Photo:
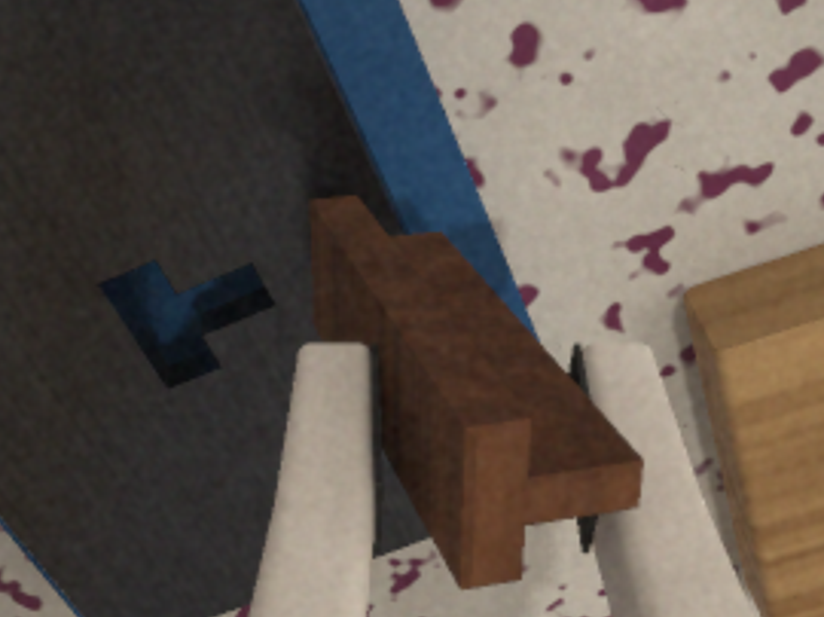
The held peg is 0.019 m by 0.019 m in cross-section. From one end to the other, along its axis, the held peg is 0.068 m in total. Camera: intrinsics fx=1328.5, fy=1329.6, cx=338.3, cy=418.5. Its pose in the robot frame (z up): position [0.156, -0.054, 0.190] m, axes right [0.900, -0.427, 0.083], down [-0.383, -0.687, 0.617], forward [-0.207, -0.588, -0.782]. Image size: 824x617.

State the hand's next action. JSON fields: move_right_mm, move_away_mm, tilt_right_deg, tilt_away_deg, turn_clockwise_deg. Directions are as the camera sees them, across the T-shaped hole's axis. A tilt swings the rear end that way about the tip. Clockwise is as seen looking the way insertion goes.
{"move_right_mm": -26.7, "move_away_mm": 10.8, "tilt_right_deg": -10, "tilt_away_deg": 9, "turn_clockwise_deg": -24}
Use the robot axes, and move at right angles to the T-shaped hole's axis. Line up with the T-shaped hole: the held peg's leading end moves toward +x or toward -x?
-x
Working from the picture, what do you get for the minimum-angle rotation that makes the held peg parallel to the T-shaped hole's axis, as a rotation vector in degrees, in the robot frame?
[4, -12, 0]
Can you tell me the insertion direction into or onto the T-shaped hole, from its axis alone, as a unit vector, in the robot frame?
[0.00, 0.00, -1.00]
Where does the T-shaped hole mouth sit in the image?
(198, 313)
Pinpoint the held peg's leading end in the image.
(375, 254)
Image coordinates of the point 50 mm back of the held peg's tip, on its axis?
(494, 417)
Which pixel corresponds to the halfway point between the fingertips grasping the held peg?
(472, 380)
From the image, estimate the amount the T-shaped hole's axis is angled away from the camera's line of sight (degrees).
34°
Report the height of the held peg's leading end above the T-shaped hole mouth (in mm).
6 mm
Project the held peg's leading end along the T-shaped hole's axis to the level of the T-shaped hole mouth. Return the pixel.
(371, 235)
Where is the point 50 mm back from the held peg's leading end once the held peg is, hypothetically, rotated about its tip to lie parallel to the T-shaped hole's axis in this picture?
(421, 484)
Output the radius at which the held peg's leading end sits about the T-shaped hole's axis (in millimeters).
29 mm
